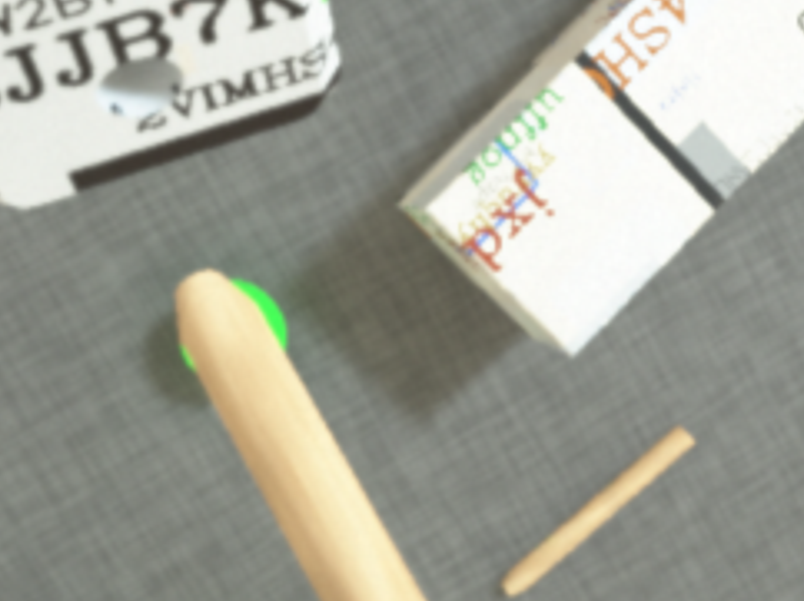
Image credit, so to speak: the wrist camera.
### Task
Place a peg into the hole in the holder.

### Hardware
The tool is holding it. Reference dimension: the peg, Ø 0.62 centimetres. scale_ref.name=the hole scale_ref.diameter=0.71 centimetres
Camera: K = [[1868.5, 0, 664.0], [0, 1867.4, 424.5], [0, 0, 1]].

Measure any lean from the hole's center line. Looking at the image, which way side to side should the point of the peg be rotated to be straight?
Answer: Right

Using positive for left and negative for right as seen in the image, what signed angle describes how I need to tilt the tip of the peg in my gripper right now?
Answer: -7°

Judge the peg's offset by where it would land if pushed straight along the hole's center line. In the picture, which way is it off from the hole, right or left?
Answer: left

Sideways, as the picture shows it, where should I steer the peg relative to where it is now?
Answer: Further right

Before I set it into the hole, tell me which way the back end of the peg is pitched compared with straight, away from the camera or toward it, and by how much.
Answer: Toward the camera by 2°

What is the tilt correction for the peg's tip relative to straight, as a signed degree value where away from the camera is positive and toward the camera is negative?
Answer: -2°

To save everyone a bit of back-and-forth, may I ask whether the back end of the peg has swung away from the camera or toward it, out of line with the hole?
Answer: Toward

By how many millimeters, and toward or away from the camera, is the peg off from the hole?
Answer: 1.0 mm toward the camera.
